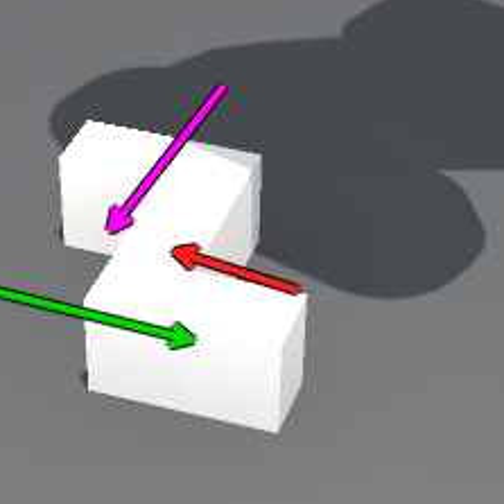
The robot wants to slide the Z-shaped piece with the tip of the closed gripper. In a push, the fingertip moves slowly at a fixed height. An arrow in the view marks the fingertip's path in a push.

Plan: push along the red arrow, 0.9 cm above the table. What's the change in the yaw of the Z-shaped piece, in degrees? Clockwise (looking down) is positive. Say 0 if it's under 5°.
-23
